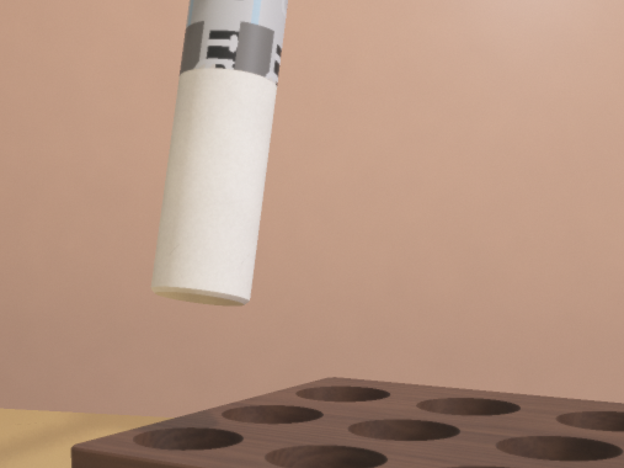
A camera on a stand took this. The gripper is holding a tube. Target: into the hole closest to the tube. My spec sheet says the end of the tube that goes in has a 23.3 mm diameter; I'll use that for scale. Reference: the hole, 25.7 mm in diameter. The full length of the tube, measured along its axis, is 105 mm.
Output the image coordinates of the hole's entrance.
[188, 438]
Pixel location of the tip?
[199, 299]
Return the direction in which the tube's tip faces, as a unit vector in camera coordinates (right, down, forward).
[-0.14, 0.99, -0.10]
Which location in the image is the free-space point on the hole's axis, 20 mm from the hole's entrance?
[186, 352]
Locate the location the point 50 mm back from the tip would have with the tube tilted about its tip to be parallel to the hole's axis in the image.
[195, 83]
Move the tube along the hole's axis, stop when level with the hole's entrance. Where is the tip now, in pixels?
[201, 432]
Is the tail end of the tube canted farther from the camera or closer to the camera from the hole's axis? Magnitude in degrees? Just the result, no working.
farther, 11 degrees
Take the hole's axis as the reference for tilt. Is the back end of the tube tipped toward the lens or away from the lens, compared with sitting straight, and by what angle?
Away from the lens, 11°
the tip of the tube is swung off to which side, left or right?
left
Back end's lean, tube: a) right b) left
a
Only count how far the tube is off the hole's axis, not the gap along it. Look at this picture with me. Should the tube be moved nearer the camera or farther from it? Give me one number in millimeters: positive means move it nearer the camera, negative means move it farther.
+6.7 mm
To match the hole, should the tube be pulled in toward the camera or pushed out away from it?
Pulled in
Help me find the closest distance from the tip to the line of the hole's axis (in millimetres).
7.5 mm
